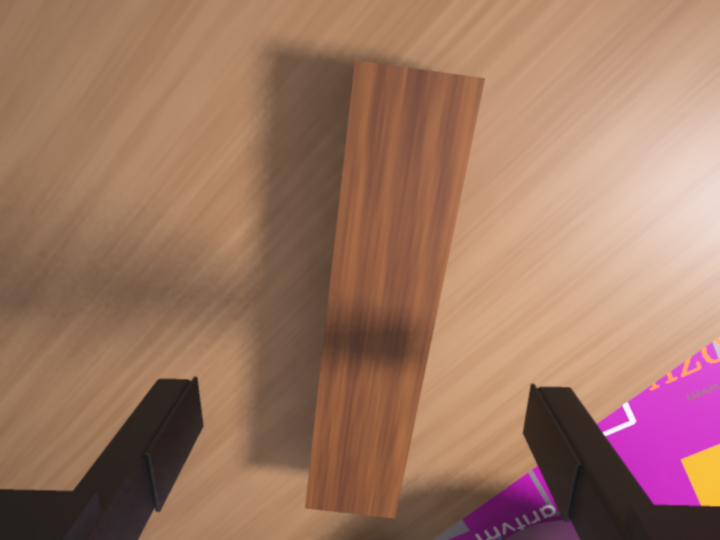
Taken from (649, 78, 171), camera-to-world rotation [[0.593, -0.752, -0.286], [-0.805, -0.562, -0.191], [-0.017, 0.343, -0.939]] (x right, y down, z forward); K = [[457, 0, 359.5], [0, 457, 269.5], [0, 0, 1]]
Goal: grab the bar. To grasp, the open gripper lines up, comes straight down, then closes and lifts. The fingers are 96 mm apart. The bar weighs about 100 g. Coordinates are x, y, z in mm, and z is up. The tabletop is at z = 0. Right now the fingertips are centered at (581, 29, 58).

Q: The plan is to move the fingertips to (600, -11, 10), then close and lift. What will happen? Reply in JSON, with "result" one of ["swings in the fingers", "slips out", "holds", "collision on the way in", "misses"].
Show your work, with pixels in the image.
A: Open fingertips: (353, 347) and (595, 352)
Their height above the table: 10 mm
Way in: a finger hits the bar at (350, 388).
Answer: {"result": "collision on the way in"}
